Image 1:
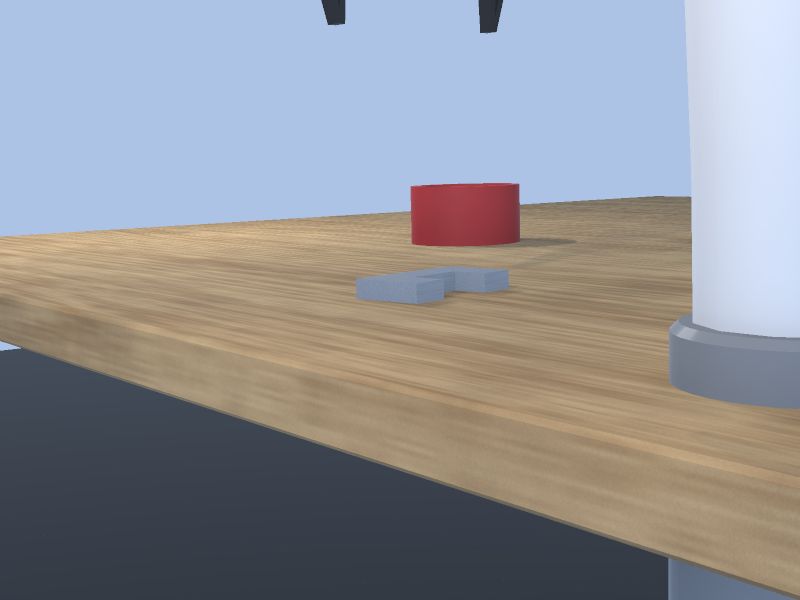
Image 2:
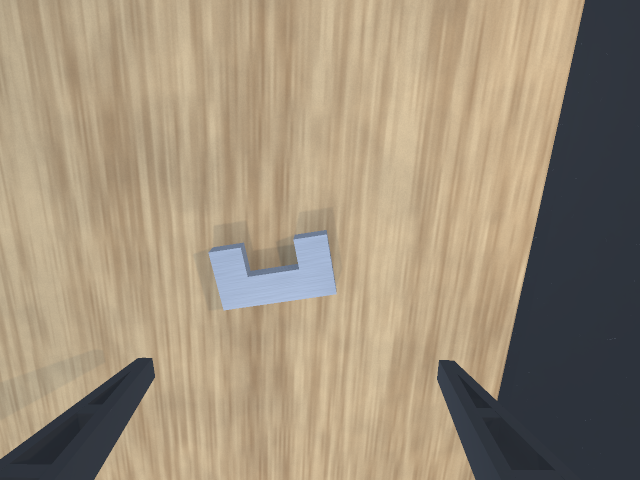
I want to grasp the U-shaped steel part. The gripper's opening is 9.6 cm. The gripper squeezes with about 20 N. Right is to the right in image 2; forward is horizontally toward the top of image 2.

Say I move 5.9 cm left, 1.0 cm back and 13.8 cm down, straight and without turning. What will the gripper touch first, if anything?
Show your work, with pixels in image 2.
Path of the gripper's tip: (295, 368) to (224, 256)
Height above the table: 14.0 cm to 0.3 cm
After 14.2 cm, a finger hits the U-shaped steel part at (305, 265).
Answer: The U-shaped steel part
